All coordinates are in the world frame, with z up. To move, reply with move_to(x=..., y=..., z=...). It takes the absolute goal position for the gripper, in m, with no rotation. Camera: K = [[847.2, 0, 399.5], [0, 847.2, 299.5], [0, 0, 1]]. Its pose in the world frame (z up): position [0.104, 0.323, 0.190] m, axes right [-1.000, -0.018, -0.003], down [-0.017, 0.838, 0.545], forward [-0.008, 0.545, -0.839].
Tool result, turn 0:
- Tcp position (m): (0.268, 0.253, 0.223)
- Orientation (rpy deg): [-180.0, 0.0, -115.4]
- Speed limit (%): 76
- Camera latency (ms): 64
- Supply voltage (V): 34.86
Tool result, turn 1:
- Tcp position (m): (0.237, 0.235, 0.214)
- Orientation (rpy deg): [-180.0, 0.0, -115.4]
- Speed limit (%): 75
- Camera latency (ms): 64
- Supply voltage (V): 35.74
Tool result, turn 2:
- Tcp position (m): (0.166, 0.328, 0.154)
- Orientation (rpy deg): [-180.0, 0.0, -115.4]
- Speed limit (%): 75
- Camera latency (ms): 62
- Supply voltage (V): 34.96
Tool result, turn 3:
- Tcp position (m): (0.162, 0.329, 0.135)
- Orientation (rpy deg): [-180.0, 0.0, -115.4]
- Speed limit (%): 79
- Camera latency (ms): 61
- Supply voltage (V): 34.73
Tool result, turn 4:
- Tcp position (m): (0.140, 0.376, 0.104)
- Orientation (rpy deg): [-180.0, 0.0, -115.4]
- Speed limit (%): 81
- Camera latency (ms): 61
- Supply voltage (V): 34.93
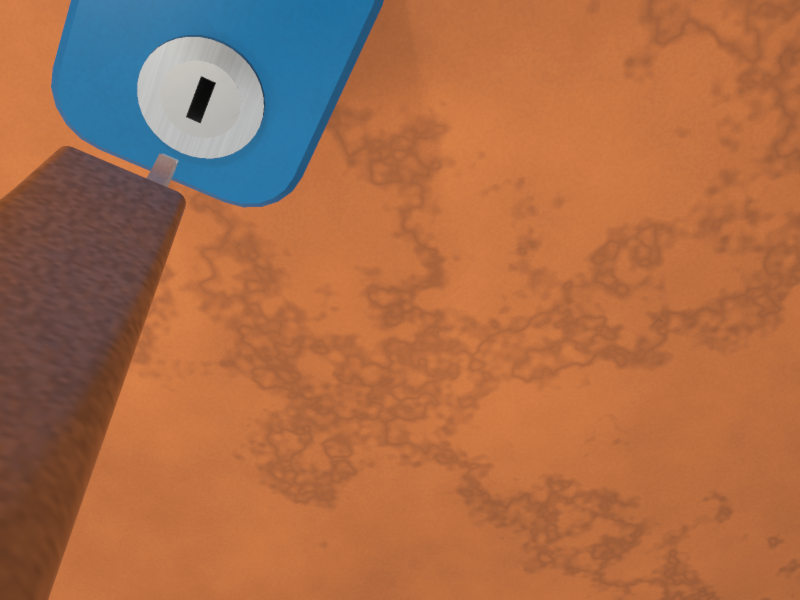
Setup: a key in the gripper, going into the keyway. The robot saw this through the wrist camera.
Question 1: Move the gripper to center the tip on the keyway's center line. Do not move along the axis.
move_to(x=0.140, y=0.375, z=0.104)
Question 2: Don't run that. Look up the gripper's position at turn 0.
(0.268, 0.253, 0.223)
